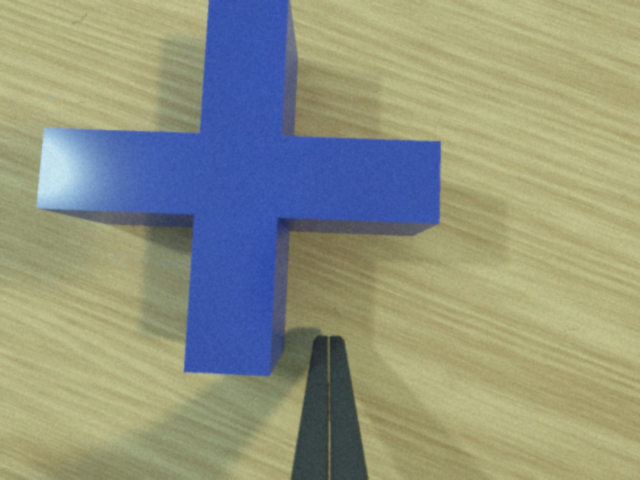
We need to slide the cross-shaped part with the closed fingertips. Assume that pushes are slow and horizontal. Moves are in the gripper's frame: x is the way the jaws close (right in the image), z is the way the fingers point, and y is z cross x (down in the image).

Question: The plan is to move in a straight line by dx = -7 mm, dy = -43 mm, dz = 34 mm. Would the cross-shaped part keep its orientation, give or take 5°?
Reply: No

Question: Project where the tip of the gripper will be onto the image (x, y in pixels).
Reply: (304, 141)
